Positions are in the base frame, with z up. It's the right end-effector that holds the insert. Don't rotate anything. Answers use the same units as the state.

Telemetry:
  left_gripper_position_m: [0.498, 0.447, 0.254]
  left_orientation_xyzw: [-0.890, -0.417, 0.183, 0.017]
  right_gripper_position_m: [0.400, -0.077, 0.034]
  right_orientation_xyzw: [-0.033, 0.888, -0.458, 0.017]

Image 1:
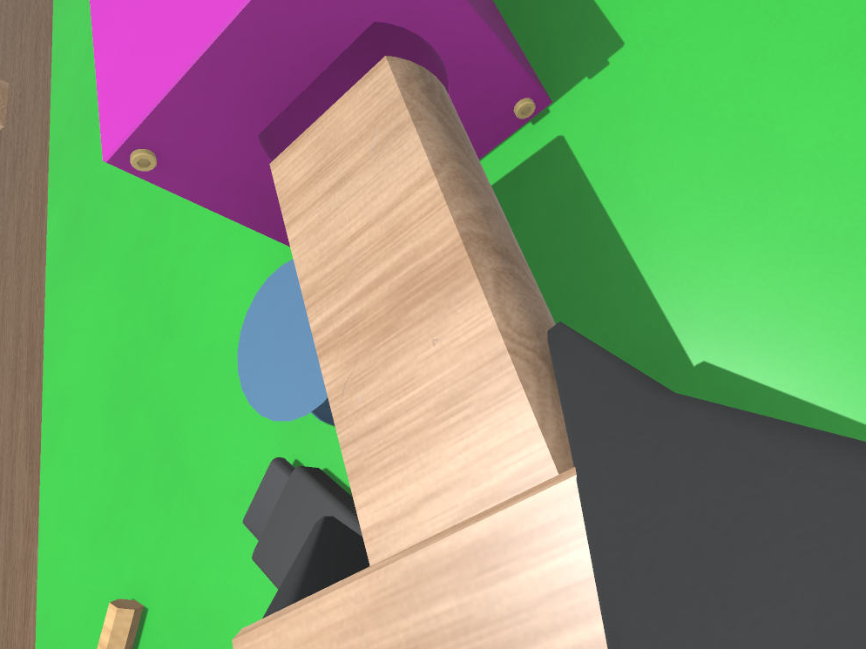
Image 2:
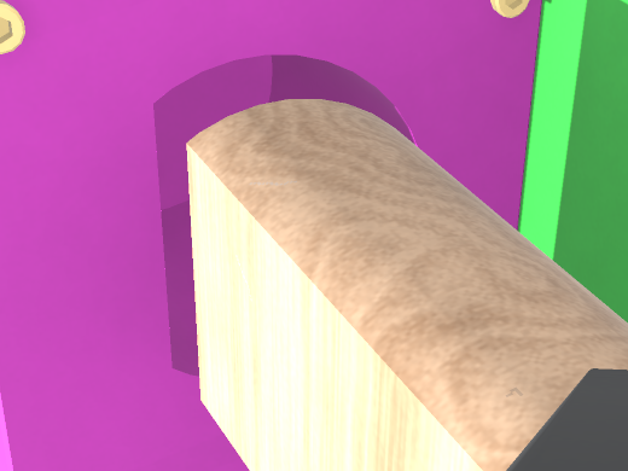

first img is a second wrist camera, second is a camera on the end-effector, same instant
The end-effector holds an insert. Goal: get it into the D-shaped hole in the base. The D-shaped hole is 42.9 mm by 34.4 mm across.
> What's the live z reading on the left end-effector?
0.254

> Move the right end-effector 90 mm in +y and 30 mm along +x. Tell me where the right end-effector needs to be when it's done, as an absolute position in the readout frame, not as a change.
[0.430, 0.013, 0.034]
